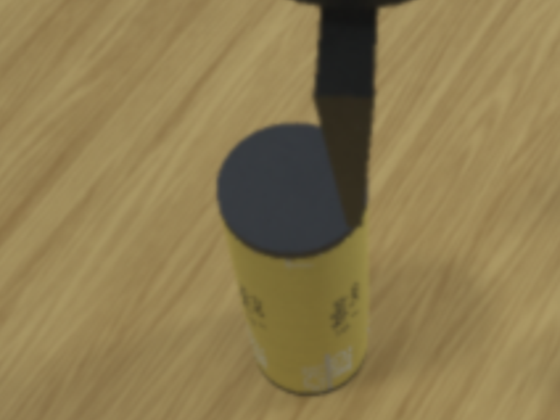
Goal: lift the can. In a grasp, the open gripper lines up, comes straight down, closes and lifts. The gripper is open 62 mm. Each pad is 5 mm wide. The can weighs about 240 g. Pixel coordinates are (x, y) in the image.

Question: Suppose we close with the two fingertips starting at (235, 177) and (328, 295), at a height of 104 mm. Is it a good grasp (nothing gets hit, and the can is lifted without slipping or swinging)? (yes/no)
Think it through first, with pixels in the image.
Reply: Way in: clear.
The fingers overlap it by 30 mm from their tips.
Width at the pads: 52 mm
Once gripped, the pads press on it about 10° from head-on.
Weight: about 240 g
Center of mass: (302, 276), 6 mm horizontally from the middle of where it's gripped
The pads can hold that.
Answer: yes
